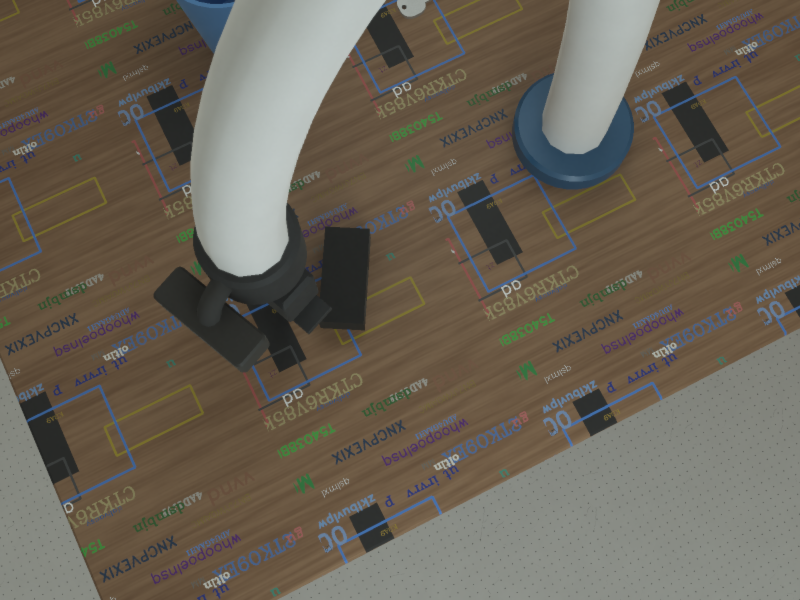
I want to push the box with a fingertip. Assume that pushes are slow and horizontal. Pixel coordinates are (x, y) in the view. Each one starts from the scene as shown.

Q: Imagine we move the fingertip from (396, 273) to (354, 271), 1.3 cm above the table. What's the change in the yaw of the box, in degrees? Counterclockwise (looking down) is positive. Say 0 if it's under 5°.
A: 29

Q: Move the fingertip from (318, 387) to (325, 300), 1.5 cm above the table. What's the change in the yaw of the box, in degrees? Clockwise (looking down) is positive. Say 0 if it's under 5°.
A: 17

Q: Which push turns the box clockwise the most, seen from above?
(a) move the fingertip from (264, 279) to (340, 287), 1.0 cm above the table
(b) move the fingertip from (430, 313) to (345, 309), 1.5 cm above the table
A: (b)

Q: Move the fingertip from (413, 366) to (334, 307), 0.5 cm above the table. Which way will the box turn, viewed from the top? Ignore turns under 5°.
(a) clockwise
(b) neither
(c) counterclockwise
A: a

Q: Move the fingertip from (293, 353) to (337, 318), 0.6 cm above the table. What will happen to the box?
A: It slides, and turns counterclockwise by about 10° (seen from above).

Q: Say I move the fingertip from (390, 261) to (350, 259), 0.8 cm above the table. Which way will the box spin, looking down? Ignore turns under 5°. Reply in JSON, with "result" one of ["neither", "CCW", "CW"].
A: {"result": "CCW"}
